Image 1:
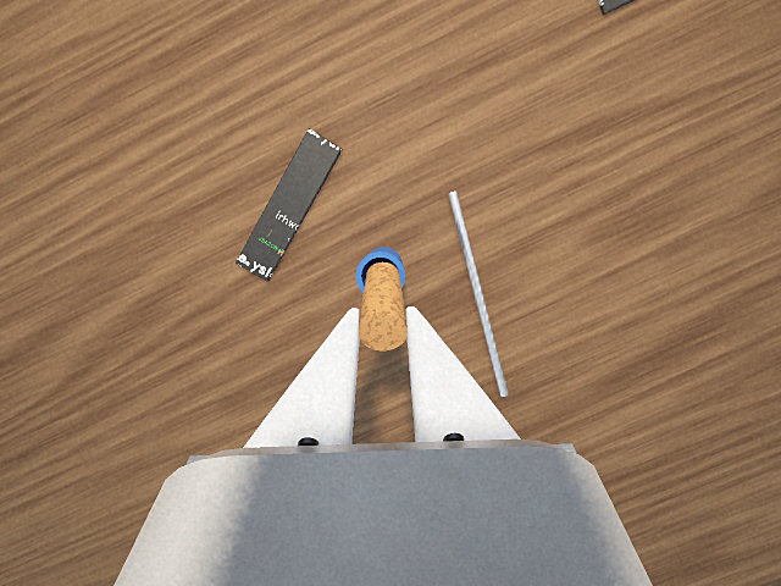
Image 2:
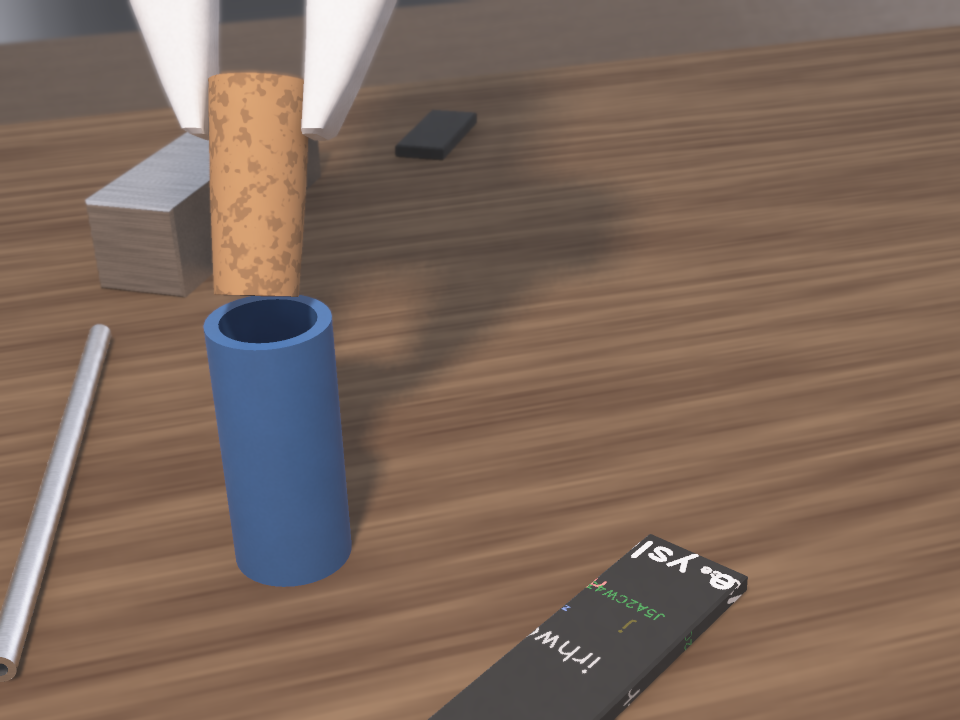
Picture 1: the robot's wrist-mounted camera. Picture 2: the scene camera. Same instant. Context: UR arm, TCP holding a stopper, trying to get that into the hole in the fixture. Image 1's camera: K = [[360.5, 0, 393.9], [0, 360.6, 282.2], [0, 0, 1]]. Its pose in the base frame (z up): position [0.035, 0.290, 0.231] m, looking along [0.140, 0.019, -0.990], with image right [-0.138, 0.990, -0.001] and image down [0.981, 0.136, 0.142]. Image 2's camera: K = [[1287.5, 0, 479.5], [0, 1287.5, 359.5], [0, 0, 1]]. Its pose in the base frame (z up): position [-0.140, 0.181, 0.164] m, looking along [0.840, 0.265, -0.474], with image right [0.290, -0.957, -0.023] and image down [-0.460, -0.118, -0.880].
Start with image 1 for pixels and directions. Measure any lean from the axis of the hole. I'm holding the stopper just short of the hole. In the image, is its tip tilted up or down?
Up
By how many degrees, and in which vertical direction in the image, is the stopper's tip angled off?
26° up
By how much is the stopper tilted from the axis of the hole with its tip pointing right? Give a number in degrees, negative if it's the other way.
-2
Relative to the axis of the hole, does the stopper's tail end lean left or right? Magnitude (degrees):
Right, 2°
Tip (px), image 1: x=382, y=276
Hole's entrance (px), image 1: x=380, y=276
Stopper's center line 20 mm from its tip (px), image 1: x=383, y=301
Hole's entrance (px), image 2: x=268, y=320
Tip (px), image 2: x=256, y=295
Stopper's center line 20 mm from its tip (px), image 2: x=258, y=189
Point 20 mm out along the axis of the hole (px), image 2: x=257, y=223
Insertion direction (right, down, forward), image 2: [0.02, 0.88, 0.47]
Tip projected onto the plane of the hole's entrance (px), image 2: x=259, y=321
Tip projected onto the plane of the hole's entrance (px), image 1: x=383, y=274
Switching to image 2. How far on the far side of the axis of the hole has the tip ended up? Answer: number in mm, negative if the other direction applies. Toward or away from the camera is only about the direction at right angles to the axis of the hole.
0
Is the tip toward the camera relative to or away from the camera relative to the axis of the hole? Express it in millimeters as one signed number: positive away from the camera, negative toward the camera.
0
